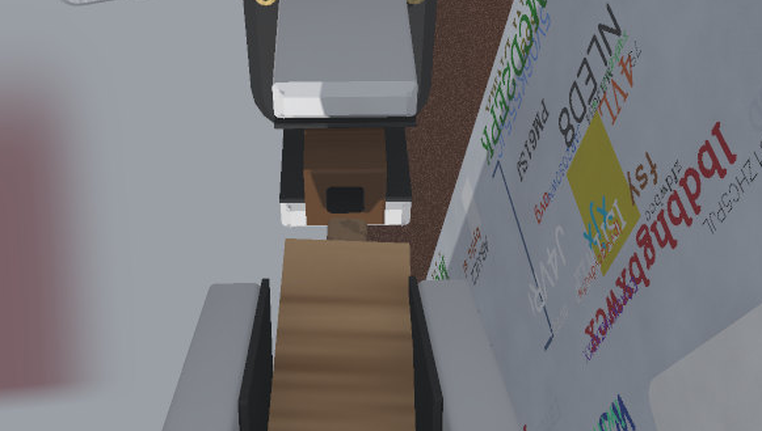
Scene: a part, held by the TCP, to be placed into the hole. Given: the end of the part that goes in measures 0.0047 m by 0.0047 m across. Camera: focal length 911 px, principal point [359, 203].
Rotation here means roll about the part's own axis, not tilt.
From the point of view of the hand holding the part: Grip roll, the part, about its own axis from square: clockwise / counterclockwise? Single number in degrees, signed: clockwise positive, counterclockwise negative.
2
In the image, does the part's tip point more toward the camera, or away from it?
Away
